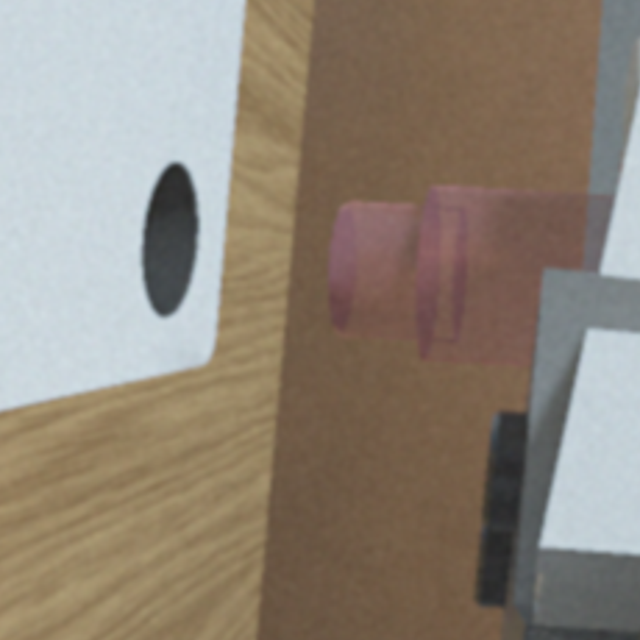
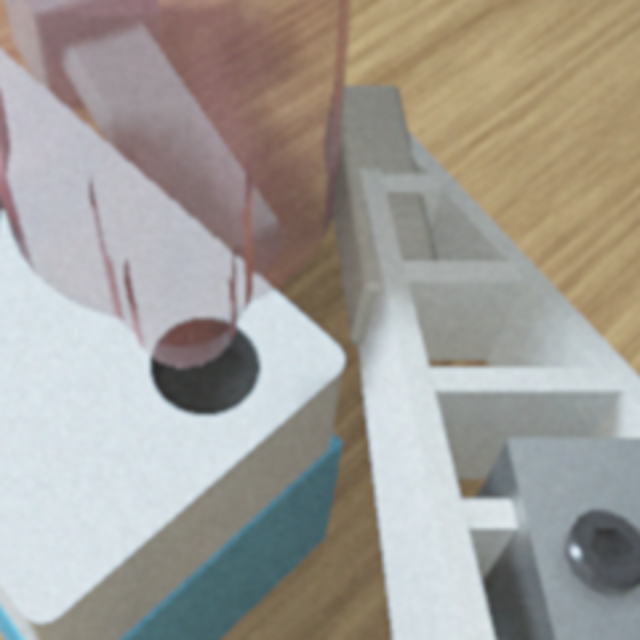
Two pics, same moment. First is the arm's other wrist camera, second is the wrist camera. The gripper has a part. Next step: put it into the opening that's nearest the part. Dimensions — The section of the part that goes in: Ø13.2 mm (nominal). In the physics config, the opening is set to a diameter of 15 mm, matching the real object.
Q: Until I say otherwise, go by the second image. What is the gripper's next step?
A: Move the part 2.4 mm to the right and 4.1 mm further from the camera. Then push it straight in.
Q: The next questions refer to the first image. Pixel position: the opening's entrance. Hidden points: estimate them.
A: [172, 239]
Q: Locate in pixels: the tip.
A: [343, 269]
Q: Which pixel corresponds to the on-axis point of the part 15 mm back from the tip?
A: [498, 276]
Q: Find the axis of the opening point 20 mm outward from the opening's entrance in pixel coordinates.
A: [375, 254]
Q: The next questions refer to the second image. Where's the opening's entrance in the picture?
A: [204, 364]
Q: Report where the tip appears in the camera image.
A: [185, 322]
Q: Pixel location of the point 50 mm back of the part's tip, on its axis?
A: [151, 14]
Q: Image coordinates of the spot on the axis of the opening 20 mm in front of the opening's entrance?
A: [202, 283]
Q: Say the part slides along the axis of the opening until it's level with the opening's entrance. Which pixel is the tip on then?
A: [189, 392]
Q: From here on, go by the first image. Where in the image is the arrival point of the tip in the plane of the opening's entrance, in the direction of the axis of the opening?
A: [154, 255]
